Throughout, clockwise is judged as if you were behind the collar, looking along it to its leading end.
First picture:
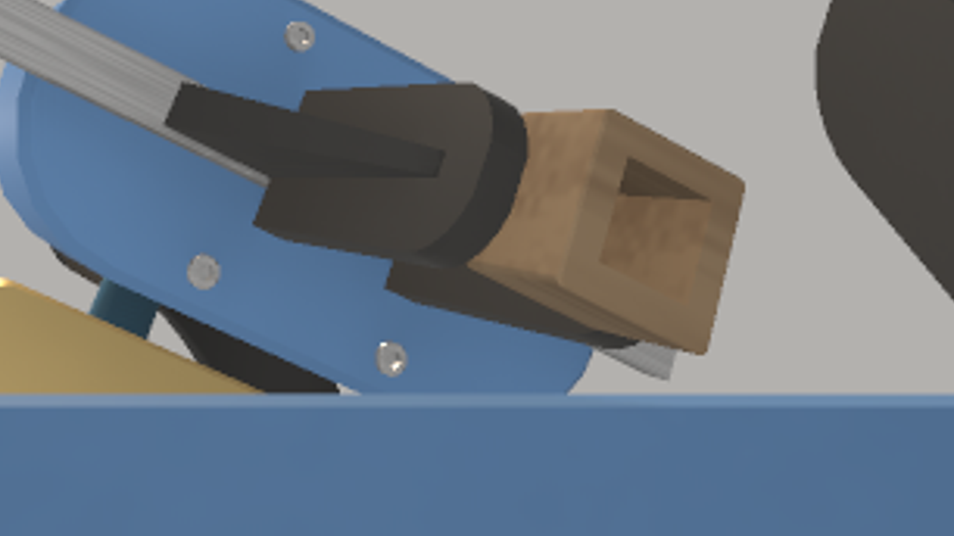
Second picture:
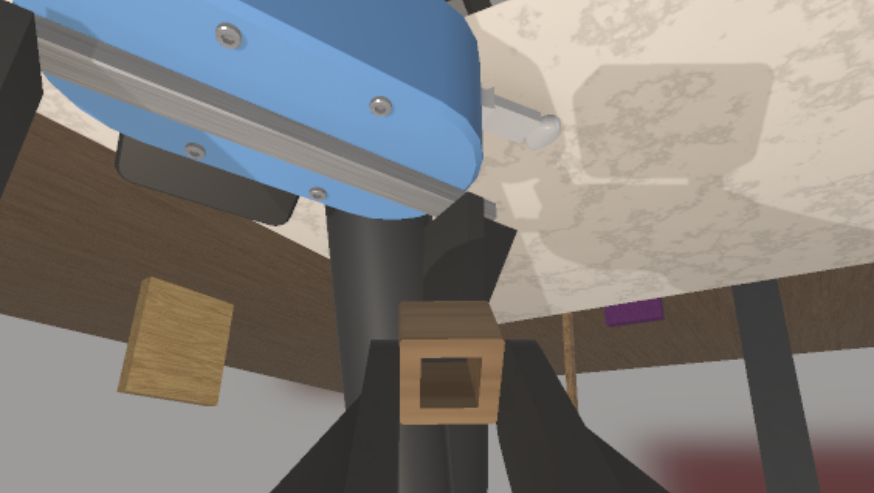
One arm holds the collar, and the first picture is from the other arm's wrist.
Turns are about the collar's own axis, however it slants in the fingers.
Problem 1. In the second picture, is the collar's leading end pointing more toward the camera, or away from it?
away
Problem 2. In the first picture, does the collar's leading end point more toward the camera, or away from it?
toward
